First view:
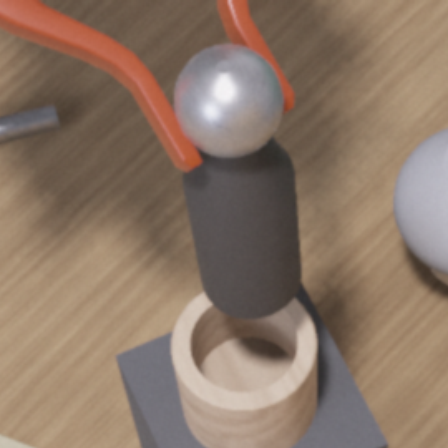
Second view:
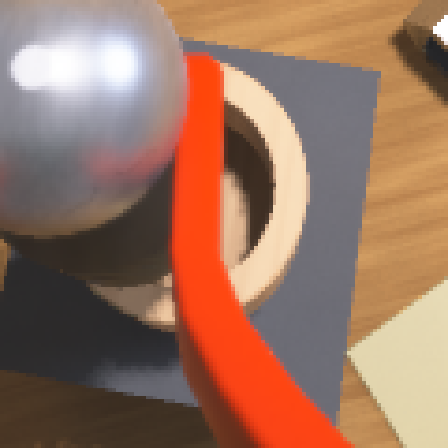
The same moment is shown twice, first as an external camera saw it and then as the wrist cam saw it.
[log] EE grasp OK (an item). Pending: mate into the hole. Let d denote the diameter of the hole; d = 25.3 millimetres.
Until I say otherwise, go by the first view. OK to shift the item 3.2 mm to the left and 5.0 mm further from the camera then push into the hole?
Not yet. That move goes the wrong way. Move the item 3.2 mm to the left and 5.0 mm nearer to the camera. Then guide it straight in.
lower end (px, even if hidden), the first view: (251, 275)
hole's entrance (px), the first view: (243, 343)
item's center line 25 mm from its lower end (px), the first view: (243, 213)
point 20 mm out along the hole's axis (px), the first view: (239, 301)
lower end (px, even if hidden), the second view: (123, 184)
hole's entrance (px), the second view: (179, 184)
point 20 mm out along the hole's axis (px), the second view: (170, 161)
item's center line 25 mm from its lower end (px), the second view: (102, 157)
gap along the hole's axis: 22.1 mm
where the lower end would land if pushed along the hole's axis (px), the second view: (139, 207)
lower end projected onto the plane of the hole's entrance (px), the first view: (255, 322)
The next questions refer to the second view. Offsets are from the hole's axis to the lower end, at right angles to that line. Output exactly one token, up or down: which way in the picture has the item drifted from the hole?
down
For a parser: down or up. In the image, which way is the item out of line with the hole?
down
